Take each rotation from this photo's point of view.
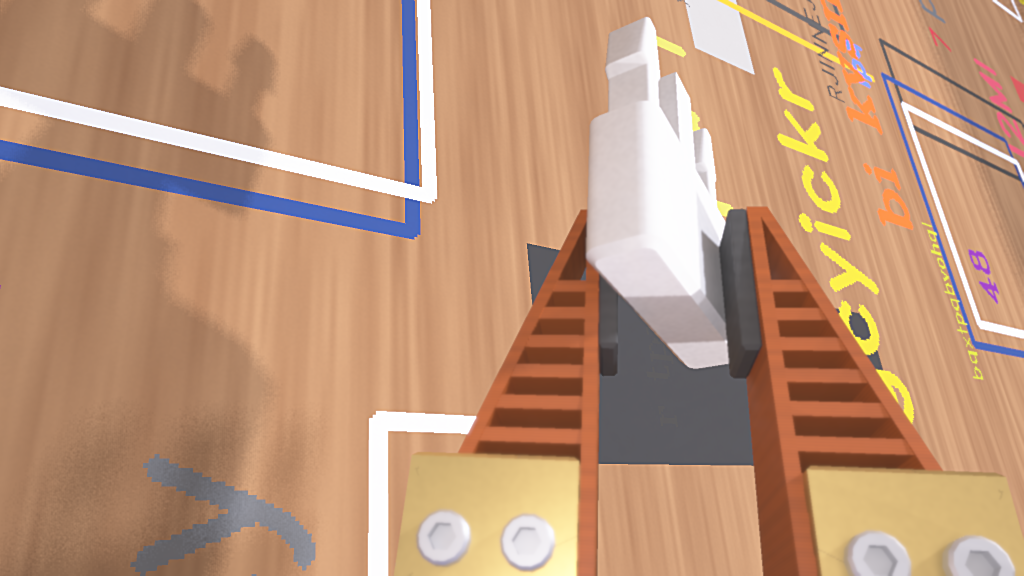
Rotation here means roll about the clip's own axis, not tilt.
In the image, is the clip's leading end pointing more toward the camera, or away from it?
Away
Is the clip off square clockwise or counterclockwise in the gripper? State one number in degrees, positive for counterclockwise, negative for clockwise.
24.9
